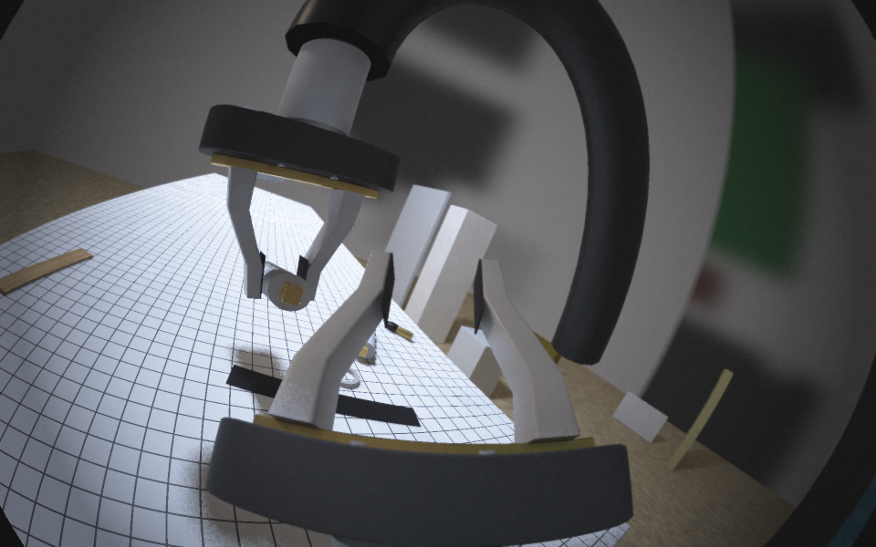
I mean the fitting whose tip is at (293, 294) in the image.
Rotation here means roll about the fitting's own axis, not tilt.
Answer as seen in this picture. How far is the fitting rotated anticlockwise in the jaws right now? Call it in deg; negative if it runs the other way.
-14
